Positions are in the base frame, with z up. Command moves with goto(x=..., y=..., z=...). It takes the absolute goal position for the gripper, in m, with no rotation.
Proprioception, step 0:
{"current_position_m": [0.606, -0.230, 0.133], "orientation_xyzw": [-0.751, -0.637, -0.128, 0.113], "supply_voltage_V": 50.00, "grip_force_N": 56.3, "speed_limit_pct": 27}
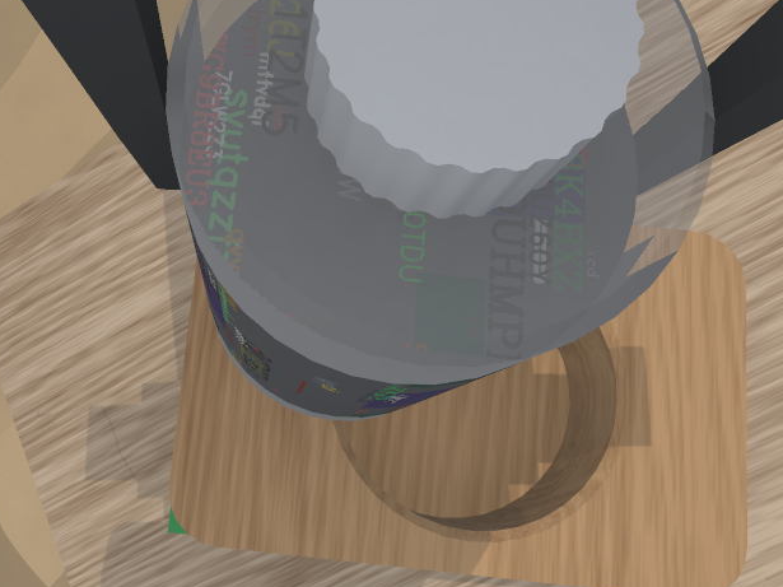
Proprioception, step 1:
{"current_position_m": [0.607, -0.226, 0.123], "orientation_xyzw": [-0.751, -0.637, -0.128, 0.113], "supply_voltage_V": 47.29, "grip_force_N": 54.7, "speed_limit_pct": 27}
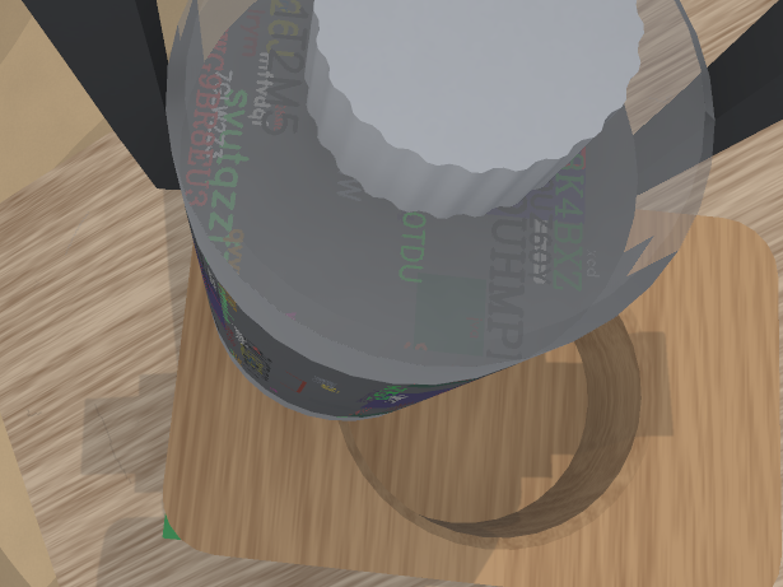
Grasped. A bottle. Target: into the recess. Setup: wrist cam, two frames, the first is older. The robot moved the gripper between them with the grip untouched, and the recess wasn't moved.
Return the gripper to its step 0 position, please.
goto(x=0.606, y=-0.230, z=0.133)
